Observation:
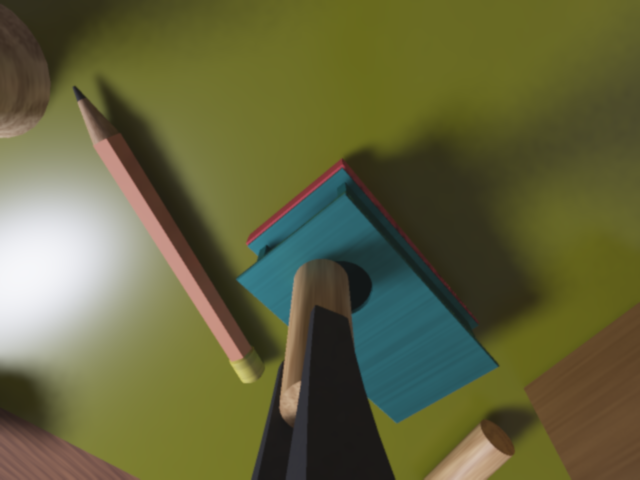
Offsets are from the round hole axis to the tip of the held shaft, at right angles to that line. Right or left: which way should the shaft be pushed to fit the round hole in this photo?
It should be pushed to the right.
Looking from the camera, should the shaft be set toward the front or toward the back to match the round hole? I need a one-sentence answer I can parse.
It should be set toward the back.
